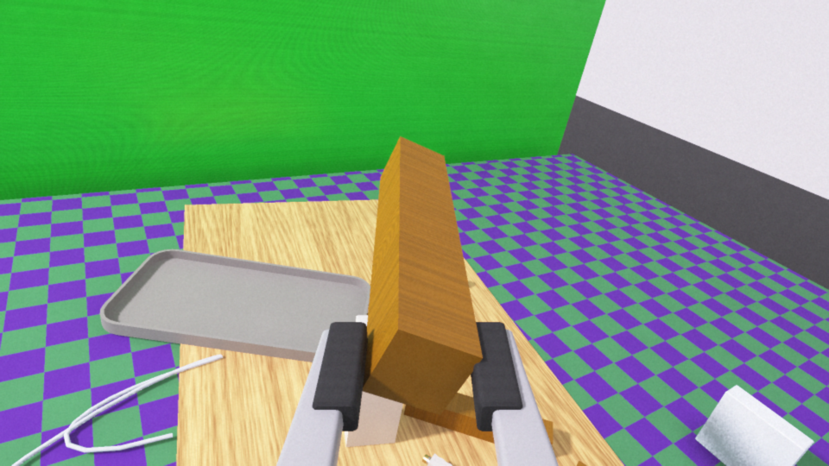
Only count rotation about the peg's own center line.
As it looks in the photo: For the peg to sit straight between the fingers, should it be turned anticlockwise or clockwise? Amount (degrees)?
26° anticlockwise
